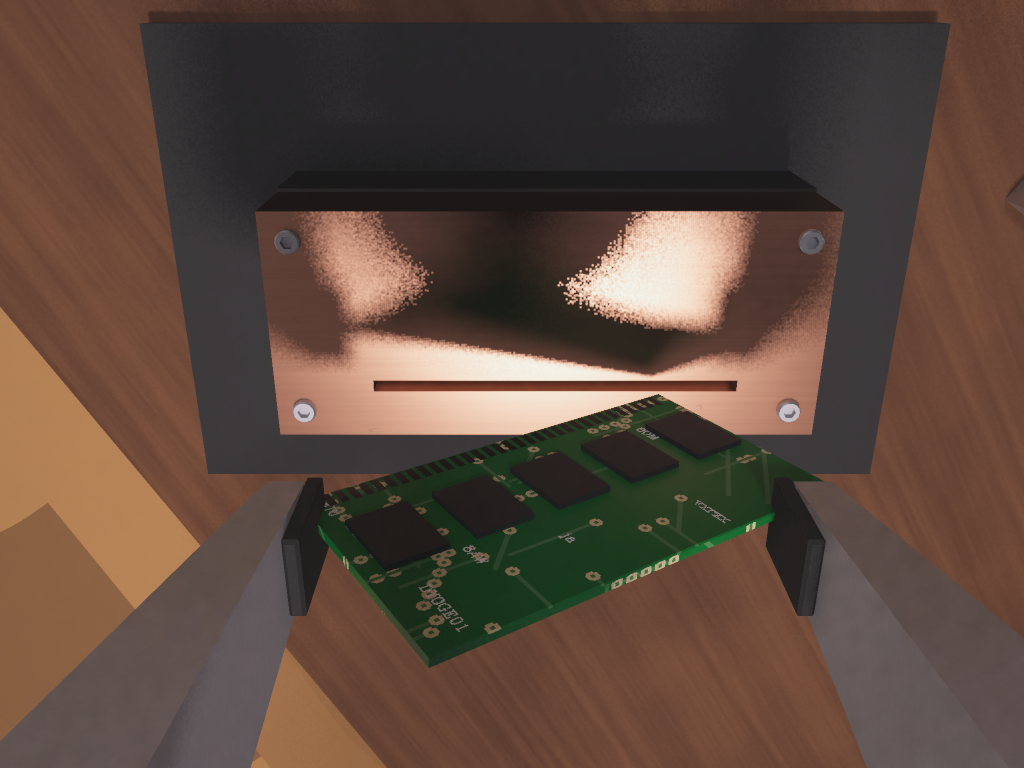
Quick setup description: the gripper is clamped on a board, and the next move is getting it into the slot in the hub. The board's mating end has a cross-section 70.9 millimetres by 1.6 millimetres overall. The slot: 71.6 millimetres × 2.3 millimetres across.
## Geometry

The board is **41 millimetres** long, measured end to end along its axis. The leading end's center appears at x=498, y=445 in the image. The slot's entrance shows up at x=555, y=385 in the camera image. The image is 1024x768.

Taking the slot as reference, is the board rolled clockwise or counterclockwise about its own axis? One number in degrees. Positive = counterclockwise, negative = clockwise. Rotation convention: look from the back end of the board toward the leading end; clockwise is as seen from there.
0.0
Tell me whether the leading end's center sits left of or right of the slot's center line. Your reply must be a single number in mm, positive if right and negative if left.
-11
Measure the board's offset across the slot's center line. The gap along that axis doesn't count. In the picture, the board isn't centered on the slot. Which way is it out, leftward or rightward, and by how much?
Leftward, 11 mm
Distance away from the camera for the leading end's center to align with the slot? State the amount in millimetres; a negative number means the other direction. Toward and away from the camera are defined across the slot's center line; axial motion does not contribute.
1
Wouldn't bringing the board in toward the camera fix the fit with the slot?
No
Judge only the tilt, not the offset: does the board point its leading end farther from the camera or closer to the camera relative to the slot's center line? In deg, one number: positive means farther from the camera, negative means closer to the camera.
-2.4
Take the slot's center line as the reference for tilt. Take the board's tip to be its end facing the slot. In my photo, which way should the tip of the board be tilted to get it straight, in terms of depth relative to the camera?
Away from the camera
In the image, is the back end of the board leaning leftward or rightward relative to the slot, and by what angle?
Rightward, 33.1°
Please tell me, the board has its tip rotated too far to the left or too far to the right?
Too far to the left.
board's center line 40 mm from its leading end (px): x=657, y=562
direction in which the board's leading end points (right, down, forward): [-0.55, -0.34, 0.76]
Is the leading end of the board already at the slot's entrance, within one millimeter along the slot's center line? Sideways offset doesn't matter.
no
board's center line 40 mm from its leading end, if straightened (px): x=494, y=588
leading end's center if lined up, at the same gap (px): x=562, y=449
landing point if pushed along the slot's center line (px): x=500, y=381
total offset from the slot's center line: 11 mm
